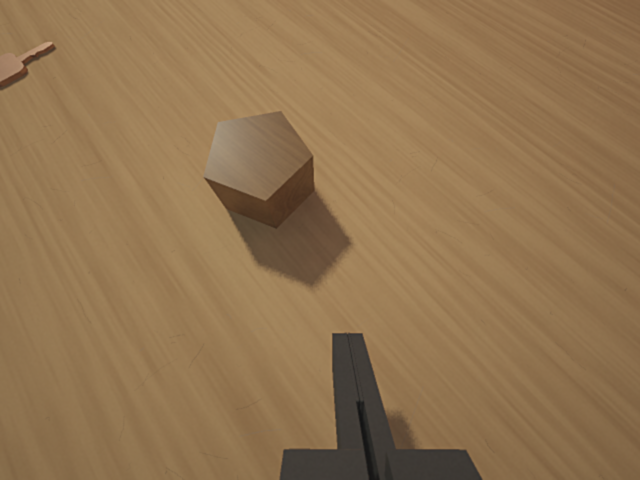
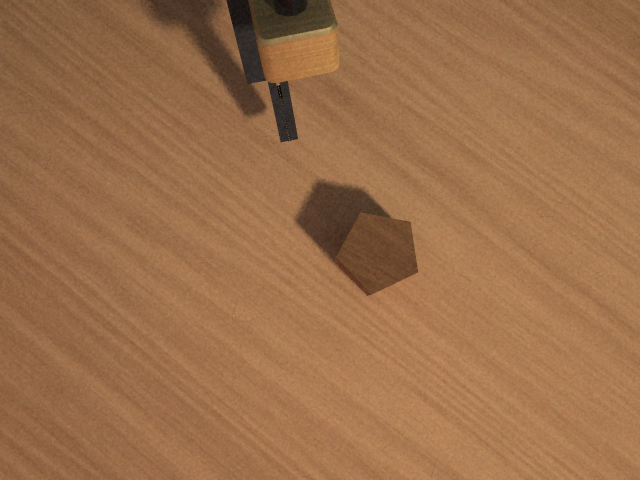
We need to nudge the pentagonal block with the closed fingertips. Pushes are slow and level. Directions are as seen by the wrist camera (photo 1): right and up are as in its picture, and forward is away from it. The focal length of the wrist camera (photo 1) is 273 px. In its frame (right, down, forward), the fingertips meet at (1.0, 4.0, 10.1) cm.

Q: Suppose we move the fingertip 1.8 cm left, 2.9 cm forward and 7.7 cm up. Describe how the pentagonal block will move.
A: It slides, and turns counterclockwise by about 25° (seen from above).

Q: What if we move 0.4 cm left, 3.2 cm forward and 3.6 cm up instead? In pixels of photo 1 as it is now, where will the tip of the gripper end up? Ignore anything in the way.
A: (333, 249)

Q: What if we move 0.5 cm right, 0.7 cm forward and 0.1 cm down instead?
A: (357, 342)

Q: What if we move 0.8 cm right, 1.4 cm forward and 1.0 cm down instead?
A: (361, 358)

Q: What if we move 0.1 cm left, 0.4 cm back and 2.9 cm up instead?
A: (345, 270)

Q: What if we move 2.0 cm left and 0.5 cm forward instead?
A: (293, 343)
